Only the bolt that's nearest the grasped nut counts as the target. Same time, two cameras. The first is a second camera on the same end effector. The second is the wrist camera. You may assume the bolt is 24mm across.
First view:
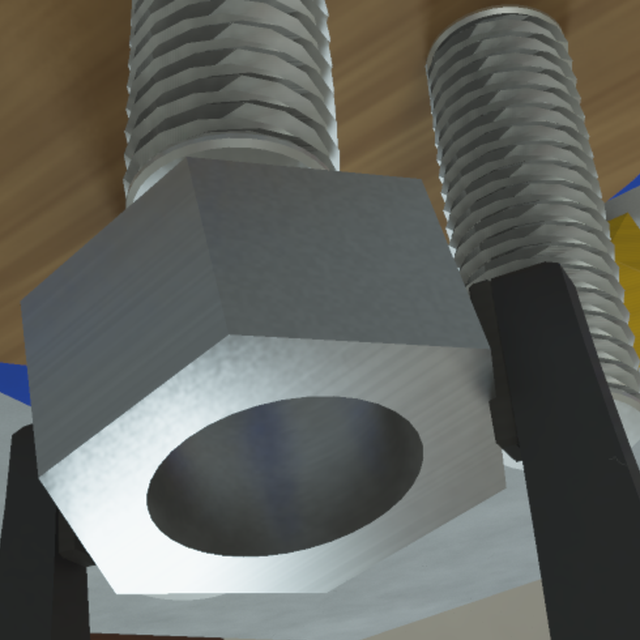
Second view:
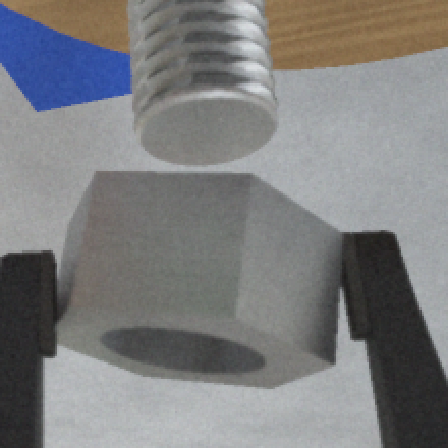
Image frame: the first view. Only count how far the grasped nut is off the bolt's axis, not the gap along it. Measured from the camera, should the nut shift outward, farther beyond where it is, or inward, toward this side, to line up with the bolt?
Outward

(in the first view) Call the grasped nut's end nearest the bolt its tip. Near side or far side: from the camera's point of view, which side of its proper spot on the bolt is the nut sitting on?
Near side

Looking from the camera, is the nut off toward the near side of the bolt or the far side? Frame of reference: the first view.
Near side

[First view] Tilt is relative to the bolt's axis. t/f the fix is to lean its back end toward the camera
false

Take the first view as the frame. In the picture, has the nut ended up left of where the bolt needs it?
No

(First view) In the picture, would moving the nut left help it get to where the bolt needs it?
Yes

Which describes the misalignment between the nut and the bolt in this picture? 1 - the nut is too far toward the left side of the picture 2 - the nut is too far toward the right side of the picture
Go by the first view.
2

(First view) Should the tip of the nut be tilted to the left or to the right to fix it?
The tip should be tilted to the right.

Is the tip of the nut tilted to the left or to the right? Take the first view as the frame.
The tip is tilted to the left.
